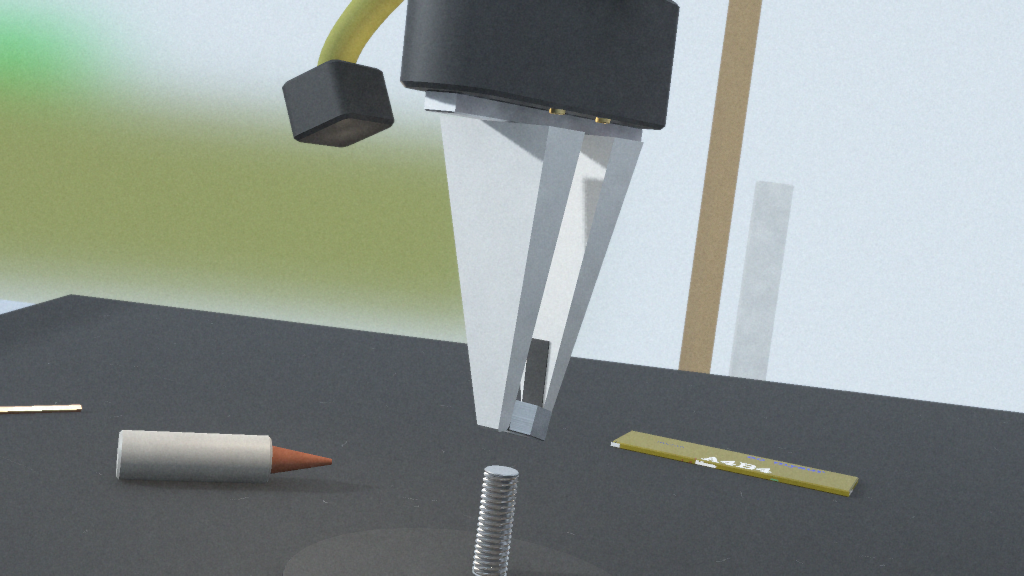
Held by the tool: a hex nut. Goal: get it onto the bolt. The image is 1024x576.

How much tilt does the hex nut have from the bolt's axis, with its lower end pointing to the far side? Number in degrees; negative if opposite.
-16
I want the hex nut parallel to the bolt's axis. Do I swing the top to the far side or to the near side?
Near side
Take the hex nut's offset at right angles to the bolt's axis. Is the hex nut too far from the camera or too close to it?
Too far from the camera, by 4 mm.
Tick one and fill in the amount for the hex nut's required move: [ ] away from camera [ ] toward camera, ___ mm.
Toward camera, 4 mm
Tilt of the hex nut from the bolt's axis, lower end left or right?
Left
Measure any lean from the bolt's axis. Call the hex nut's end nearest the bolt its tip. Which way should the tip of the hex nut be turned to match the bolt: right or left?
Right
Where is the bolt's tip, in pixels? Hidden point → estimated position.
x=501, y=470
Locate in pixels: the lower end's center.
x=512, y=432
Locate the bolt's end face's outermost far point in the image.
x=502, y=465
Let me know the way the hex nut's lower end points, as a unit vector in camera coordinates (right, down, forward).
[-0.26, 0.95, -0.16]
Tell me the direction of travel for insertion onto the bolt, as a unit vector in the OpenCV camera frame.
[-0.12, 0.99, 0.11]
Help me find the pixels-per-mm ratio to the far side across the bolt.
0.8
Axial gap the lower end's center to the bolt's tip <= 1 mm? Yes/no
No
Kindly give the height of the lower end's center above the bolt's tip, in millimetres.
12
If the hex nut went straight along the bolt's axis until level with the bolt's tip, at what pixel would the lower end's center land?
x=508, y=468
